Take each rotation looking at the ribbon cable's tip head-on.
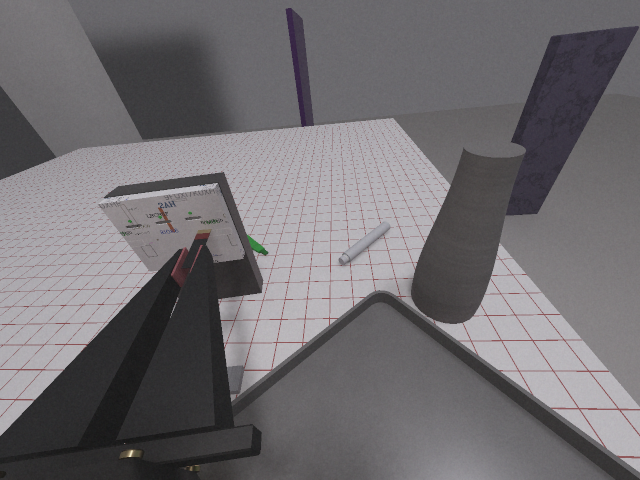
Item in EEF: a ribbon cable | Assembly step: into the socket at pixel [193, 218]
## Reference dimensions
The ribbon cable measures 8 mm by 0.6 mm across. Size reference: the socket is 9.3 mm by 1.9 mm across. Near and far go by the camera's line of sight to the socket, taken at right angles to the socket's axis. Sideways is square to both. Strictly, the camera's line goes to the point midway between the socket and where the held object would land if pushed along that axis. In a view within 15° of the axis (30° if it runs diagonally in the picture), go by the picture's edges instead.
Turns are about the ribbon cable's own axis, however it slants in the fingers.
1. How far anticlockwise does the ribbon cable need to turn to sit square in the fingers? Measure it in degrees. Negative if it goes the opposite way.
-6
